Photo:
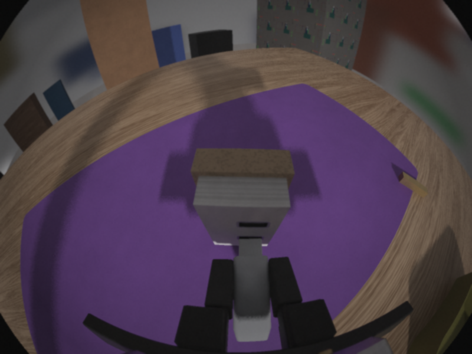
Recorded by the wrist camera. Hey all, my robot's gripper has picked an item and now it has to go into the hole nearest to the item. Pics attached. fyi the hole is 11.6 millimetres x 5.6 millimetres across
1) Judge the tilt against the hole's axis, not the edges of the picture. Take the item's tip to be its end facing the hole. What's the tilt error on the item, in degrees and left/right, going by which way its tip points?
2.6° left
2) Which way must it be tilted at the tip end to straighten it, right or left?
right
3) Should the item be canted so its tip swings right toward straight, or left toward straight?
Right
